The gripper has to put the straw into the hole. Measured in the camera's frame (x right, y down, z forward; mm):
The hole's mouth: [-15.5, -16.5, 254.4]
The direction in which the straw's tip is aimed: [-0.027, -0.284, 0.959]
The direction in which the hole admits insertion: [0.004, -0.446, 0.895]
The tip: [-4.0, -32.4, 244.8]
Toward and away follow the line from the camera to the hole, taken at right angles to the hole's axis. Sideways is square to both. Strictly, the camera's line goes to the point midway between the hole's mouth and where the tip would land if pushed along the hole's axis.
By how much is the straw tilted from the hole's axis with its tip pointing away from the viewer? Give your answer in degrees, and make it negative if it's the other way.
10.2

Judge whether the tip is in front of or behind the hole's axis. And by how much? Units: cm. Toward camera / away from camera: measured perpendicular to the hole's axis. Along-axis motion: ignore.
1.98 cm in front

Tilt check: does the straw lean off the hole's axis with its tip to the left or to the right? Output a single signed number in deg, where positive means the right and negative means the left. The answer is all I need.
-0.6

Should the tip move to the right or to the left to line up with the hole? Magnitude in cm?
0.92 cm left
